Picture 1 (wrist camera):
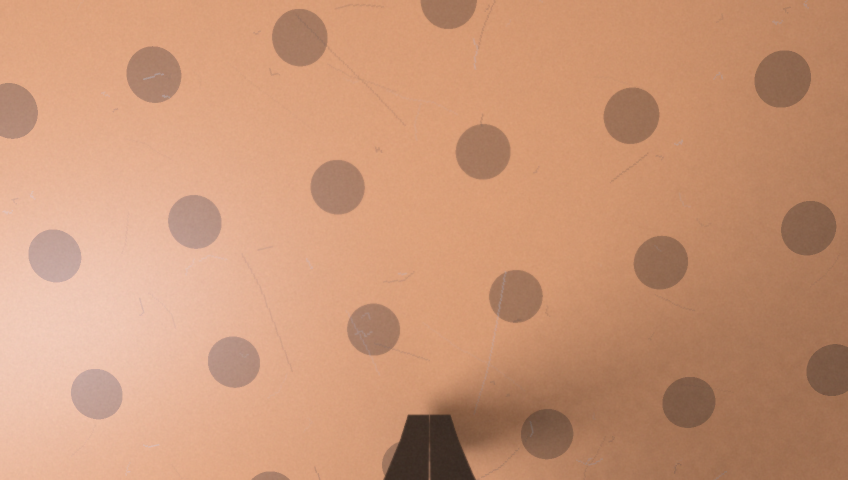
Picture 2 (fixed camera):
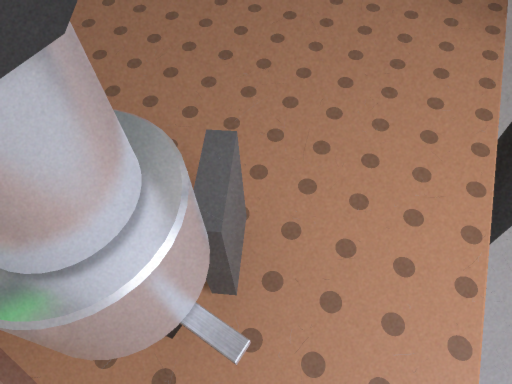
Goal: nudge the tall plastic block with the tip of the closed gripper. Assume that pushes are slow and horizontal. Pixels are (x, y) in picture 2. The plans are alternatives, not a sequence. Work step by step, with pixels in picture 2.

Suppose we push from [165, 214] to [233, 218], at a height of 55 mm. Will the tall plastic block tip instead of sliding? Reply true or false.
Center of mass: [223, 221]
The push is 55 mm up, and the edge of the base is 9 mm past the center of mass.
Tipping takes table friction over about 0.2, and most tables have more.
Answer: true

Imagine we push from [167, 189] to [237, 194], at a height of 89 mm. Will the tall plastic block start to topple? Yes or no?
Center of mass: [223, 221]
The push is 89 mm up, and the edge of the base is 9 mm past the center of mass.
Tipping takes table friction over about 0.1, and most tables have more.
Answer: Yes
